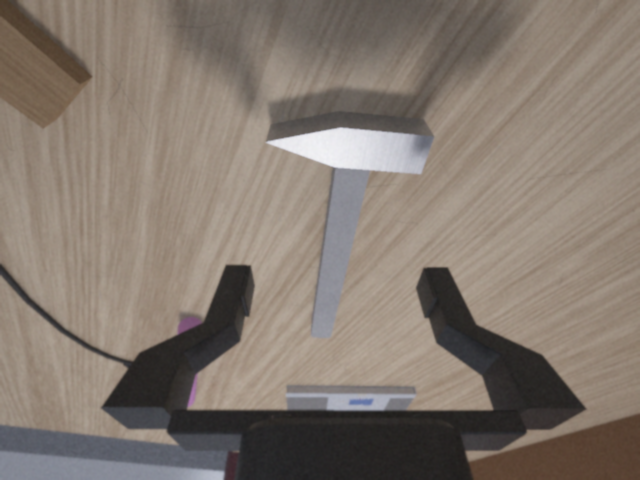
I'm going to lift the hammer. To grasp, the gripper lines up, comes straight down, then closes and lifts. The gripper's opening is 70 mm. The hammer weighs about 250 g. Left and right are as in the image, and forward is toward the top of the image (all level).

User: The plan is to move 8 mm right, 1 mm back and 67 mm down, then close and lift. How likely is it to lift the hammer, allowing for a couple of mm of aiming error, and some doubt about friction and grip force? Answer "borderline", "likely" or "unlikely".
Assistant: likely

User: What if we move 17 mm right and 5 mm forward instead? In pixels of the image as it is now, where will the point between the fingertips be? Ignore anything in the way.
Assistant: [378, 268]

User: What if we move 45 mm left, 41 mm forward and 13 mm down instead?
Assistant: [213, 177]
